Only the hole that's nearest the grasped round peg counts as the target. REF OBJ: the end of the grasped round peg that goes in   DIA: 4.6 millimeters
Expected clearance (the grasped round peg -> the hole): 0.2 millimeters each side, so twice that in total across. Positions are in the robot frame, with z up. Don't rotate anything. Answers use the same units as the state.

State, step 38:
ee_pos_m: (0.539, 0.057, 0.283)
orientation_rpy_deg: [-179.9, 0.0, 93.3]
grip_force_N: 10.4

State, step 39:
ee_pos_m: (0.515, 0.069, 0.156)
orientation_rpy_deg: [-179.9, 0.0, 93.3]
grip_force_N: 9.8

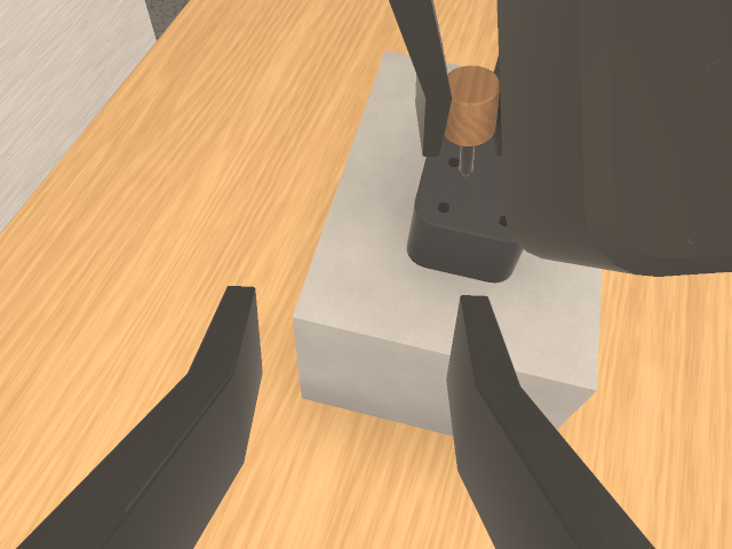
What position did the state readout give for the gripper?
(0.515, 0.069, 0.156)
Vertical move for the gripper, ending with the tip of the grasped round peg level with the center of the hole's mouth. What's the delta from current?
(0.000, 0.000, -0.020)
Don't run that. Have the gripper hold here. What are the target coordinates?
(0.515, 0.069, 0.156)
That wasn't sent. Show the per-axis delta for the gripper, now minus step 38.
(-0.024, 0.012, -0.127)
